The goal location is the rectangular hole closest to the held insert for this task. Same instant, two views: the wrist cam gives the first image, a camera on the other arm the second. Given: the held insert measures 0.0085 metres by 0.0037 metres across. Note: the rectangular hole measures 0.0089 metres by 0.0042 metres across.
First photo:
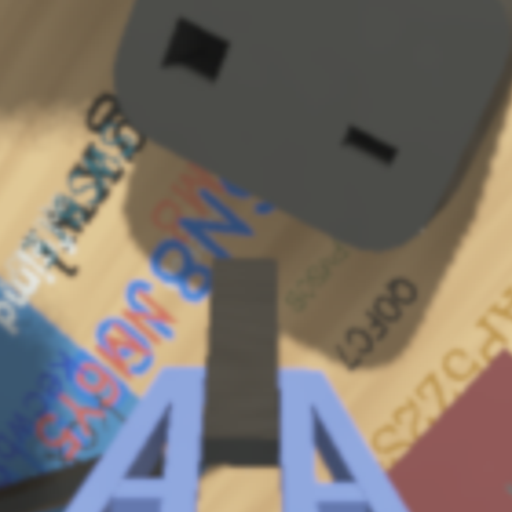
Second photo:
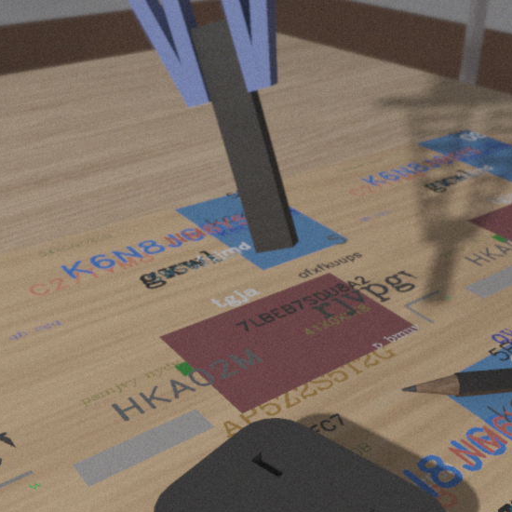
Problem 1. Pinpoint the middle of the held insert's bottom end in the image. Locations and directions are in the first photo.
[244, 271]
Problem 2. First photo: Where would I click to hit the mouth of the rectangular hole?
[369, 147]
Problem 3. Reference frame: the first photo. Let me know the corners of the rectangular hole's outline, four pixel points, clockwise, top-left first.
[350, 123], [398, 149], [388, 171], [339, 146]
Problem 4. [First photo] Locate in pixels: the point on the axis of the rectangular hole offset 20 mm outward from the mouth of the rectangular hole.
[332, 176]
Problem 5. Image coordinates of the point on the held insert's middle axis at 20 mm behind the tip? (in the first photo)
[242, 342]
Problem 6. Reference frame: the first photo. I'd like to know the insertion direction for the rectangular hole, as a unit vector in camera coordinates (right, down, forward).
[0.32, -0.40, 0.86]
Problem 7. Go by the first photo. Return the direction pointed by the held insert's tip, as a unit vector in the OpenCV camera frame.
[-0.01, -0.54, 0.84]
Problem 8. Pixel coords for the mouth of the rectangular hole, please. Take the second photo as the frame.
[269, 464]
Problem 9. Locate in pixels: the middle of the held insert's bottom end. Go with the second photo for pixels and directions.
[277, 247]
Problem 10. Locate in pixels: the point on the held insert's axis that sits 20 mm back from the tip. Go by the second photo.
[250, 153]
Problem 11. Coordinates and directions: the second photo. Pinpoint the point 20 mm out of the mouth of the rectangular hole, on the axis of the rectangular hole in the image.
[270, 401]
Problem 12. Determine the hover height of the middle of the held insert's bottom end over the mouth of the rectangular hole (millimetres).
58.6
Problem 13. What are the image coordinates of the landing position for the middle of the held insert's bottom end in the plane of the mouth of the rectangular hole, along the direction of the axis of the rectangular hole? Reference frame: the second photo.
[273, 455]
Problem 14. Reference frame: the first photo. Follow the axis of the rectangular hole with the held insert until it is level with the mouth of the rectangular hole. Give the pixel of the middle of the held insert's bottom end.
[369, 168]
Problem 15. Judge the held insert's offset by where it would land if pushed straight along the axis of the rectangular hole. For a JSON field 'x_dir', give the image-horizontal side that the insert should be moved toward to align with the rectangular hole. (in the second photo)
left
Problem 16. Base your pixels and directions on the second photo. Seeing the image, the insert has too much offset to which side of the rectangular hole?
The right
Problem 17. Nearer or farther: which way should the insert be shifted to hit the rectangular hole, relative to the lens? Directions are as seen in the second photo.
Nearer
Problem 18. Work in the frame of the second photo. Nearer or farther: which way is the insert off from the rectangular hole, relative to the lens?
Farther
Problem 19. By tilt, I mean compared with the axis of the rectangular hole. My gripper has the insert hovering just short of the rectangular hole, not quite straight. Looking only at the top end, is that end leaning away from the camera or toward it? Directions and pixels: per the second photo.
Away from the camera.
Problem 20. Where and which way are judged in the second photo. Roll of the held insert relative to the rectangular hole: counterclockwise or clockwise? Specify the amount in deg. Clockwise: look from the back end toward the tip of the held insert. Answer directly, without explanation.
20.2° counterclockwise
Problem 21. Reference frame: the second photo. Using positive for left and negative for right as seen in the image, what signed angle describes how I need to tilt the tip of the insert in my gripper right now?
16.5°
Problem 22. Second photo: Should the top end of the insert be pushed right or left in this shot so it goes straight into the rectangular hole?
Right.
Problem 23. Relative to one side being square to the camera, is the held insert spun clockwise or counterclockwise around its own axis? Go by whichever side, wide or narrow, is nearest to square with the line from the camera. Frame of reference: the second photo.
clockwise
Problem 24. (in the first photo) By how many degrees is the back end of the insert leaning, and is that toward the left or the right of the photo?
19.3°, toward the right.
